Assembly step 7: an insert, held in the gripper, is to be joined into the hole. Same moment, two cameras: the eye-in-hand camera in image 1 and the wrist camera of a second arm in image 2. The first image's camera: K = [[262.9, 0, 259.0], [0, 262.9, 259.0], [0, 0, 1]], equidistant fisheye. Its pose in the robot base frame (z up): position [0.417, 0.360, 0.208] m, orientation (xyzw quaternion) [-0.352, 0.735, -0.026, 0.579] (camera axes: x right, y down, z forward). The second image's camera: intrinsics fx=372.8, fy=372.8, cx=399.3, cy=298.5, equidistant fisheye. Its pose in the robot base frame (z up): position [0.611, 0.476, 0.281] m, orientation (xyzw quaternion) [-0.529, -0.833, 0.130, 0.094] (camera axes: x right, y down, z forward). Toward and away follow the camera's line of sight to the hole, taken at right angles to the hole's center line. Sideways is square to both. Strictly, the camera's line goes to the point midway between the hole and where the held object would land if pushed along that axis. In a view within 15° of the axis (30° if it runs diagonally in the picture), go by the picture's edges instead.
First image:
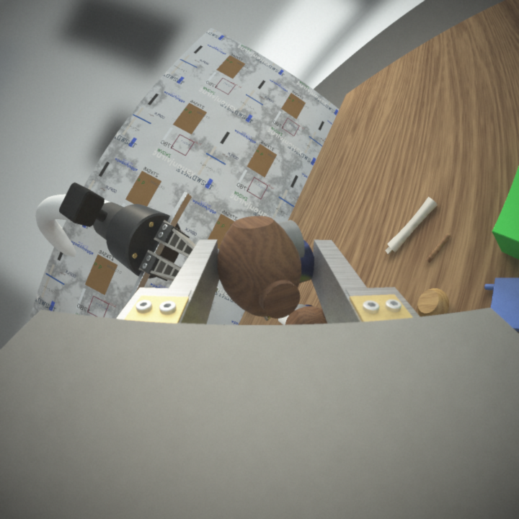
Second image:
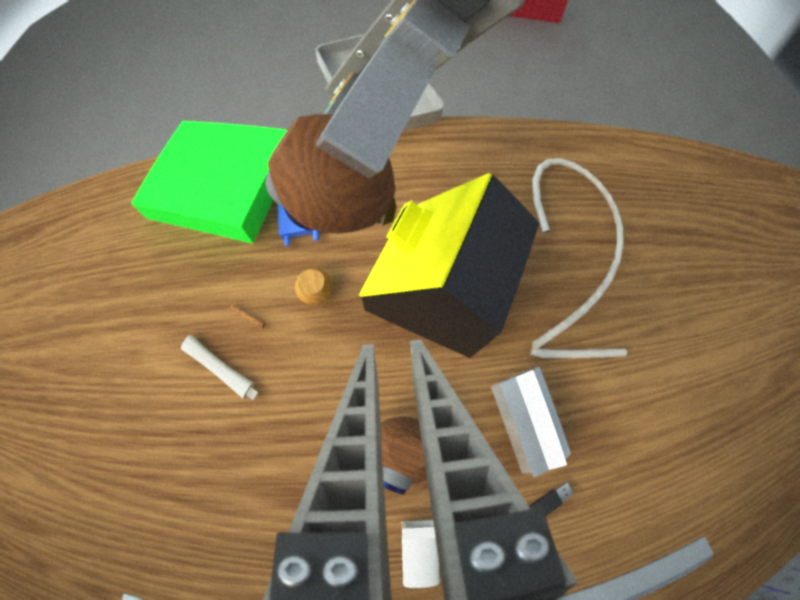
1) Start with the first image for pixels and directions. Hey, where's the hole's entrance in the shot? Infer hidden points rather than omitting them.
(363, 372)

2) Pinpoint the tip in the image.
(264, 316)

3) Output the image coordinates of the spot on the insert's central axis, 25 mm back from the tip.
(260, 279)

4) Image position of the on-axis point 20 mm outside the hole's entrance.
(372, 351)

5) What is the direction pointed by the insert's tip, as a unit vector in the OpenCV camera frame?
[0.11, 0.91, 0.40]

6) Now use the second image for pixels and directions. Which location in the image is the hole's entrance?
(399, 218)

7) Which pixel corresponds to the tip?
(394, 214)

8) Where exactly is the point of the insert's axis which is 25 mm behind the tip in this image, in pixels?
(349, 183)

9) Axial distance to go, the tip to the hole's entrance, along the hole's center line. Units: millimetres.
23.3 mm

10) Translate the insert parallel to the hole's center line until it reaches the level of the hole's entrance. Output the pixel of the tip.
(432, 244)

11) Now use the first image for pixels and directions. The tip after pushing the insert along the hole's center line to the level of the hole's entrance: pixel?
(264, 343)

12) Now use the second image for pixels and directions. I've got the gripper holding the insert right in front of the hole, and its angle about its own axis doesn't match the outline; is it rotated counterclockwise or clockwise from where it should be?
It's rotated 16° counterclockwise from where it should be.

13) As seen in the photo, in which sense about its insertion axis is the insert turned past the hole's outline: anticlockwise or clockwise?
anticlockwise

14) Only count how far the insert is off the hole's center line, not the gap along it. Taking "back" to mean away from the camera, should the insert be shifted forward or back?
back

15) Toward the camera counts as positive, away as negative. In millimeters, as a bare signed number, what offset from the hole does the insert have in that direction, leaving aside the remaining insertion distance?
65.8

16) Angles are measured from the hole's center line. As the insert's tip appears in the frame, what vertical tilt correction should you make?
Tip tilted down

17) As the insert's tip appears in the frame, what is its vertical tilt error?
Tip tilted up

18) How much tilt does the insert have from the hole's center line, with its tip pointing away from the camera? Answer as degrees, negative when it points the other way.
9
